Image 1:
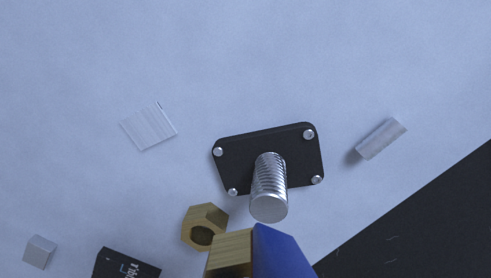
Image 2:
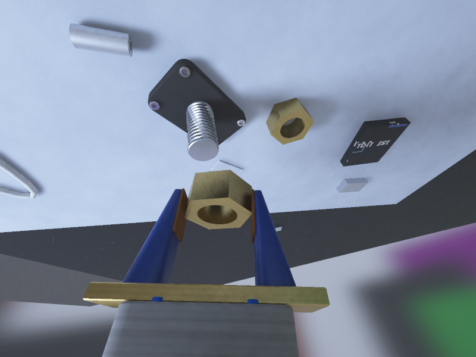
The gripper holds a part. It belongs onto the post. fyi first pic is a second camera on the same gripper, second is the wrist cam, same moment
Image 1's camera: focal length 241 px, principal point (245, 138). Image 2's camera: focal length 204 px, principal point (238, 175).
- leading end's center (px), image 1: (247, 262)
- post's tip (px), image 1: (268, 210)
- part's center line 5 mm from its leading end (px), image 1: (247, 273)
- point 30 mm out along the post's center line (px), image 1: (266, 265)
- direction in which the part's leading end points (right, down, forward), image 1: [0.01, -0.29, 0.96]
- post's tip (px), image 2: (203, 151)
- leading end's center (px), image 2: (219, 188)
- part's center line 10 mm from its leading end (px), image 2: (218, 203)
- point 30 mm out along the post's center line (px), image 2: (207, 190)
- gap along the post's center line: 27 mm
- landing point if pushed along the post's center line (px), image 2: (215, 155)
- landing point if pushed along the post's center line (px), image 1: (252, 215)
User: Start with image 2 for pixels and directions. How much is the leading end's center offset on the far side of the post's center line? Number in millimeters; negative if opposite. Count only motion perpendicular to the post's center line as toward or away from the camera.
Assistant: +5
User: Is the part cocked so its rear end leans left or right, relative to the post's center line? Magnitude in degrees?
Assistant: left, 11°
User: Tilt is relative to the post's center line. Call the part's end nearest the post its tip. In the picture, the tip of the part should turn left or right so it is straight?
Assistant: left
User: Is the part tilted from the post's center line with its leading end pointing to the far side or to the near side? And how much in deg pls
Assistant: far side, 1°
